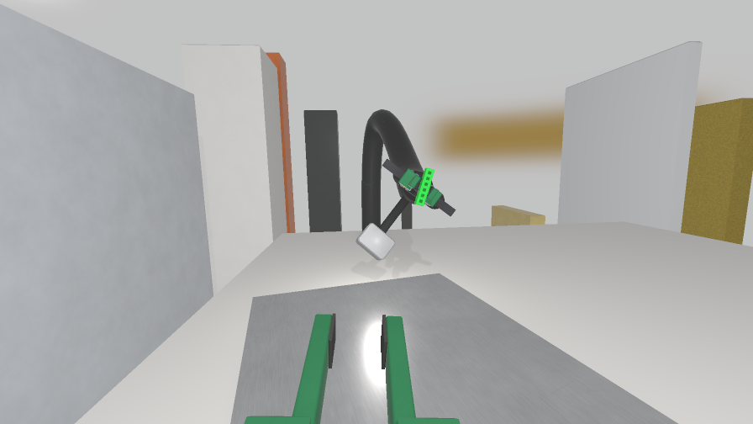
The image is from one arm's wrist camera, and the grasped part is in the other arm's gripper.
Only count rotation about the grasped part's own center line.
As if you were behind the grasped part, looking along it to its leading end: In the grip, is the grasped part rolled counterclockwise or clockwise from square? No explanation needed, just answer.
clockwise
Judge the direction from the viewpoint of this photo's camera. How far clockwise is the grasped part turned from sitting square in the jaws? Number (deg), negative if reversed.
-20
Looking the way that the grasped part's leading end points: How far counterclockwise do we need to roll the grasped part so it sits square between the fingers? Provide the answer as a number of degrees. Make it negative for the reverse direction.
+20
